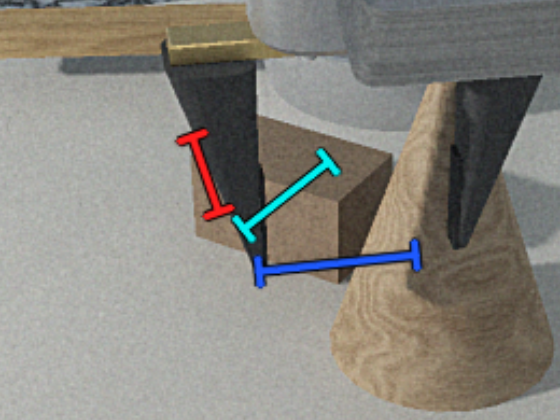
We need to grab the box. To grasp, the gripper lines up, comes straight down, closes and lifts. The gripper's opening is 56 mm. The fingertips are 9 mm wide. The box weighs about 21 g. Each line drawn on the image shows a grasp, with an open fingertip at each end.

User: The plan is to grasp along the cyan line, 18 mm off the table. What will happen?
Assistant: It's held firmly, and lifts cleanly.
